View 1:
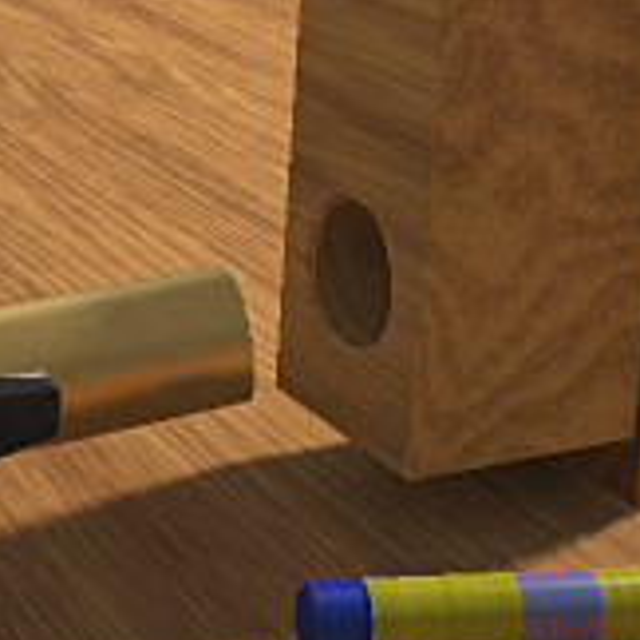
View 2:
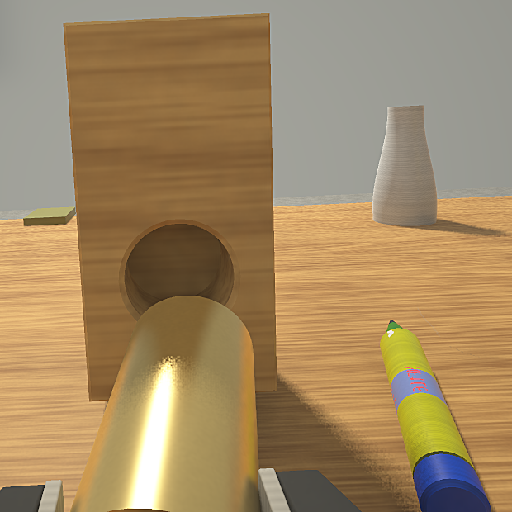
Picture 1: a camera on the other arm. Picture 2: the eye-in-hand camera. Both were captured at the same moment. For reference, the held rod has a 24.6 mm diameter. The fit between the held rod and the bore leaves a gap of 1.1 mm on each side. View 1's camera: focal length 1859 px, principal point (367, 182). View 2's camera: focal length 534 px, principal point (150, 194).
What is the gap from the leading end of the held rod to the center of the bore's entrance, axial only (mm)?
23.1
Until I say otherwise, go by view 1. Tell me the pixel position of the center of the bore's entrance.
(347, 275)
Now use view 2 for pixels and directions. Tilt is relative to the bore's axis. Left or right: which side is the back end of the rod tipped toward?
Left
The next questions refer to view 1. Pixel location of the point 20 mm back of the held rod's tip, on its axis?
(121, 356)
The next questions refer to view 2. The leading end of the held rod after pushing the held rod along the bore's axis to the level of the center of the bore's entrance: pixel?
(182, 311)
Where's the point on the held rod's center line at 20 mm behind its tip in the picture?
(181, 418)
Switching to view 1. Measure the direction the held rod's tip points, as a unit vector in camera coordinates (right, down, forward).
[0.93, -0.18, 0.33]
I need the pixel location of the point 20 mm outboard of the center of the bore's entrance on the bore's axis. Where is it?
(250, 286)
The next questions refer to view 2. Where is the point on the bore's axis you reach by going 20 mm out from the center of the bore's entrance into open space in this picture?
(186, 307)
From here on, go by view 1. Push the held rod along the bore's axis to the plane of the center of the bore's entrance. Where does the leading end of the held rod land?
(345, 317)
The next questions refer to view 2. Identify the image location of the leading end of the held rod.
(191, 350)
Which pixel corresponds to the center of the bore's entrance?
(179, 279)
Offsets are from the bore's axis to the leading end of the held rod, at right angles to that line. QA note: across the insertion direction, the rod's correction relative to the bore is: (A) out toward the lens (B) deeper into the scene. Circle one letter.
A
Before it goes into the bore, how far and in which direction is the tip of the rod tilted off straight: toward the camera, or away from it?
7.1° toward the camera
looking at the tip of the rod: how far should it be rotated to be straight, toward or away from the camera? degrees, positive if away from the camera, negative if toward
+7.1°
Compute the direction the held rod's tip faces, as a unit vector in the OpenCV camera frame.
[0.15, -0.29, 0.95]
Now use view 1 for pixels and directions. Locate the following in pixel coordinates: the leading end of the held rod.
(232, 333)
